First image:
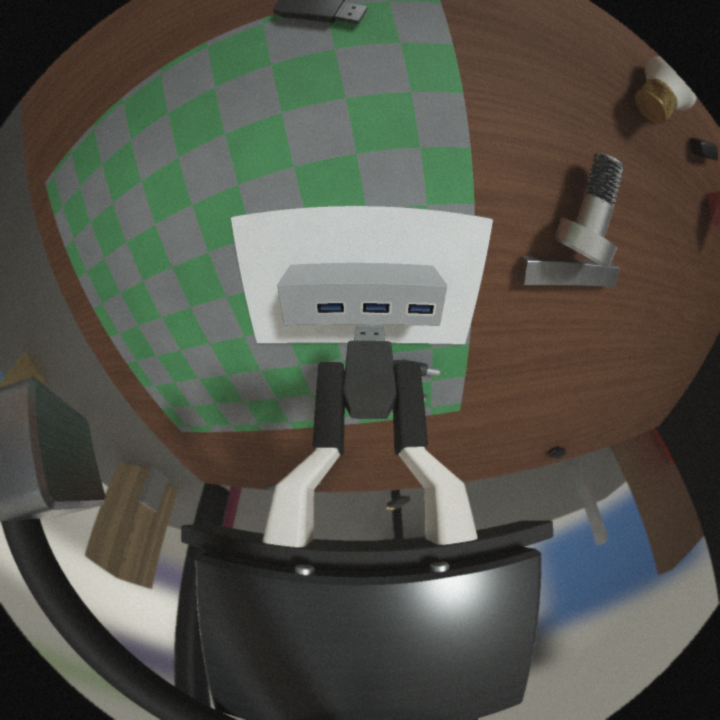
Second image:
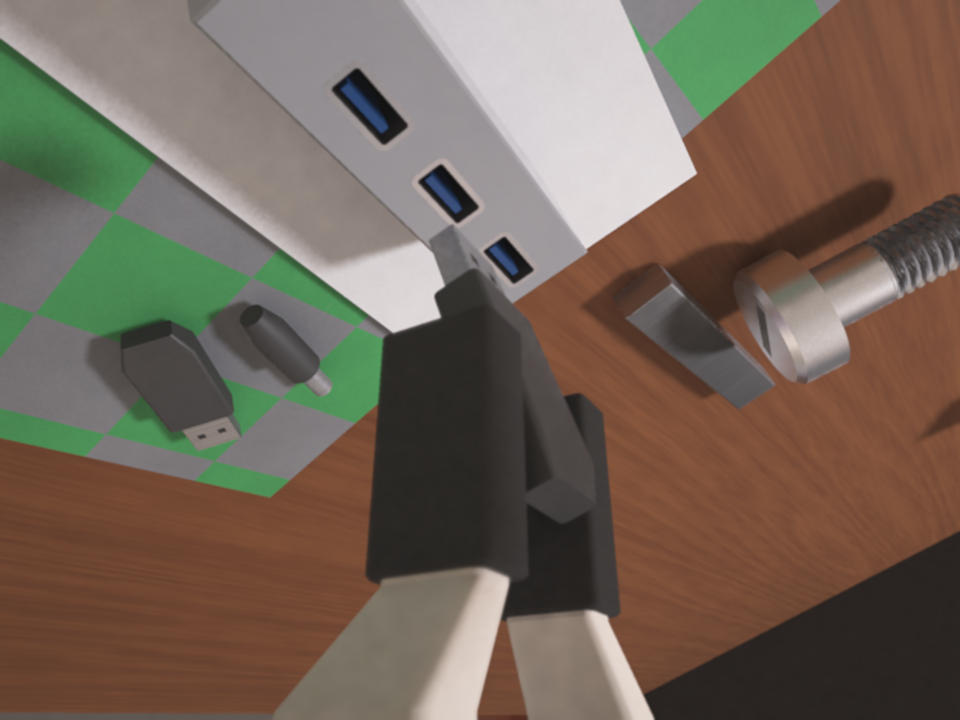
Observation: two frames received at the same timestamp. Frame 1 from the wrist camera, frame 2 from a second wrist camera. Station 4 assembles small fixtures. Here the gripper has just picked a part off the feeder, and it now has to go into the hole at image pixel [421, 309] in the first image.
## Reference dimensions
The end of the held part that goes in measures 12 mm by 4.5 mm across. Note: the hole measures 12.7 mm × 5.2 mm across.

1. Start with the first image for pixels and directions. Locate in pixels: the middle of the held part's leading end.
[369, 330]
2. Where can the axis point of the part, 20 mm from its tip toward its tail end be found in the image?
[369, 361]
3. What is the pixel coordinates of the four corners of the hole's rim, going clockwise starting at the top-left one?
[408, 303], [434, 304], [432, 314], [407, 313]
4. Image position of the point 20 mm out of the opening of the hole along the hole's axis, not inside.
[429, 332]
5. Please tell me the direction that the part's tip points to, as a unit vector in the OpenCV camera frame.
[0.03, -0.67, 0.74]
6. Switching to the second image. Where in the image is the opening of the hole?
[509, 260]
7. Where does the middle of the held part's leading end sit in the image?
[461, 253]
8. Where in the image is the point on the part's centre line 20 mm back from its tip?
[499, 349]
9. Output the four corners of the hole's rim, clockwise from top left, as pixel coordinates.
[482, 251], [504, 235], [534, 270], [513, 284]
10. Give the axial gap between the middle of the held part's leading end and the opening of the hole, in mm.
17.2
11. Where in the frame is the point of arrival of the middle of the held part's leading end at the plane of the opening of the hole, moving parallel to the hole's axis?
[431, 186]
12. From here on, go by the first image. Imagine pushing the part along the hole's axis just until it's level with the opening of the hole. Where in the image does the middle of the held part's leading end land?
[368, 310]
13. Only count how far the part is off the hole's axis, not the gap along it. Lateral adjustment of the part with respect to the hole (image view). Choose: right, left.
Right
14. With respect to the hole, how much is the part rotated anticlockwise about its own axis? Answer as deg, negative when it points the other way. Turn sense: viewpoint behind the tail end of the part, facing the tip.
0
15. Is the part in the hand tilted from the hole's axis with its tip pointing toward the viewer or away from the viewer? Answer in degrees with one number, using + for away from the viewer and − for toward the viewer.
-1
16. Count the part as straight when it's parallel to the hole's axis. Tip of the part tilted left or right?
Right
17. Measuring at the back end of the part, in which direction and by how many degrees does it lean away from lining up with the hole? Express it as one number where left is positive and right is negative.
+2°
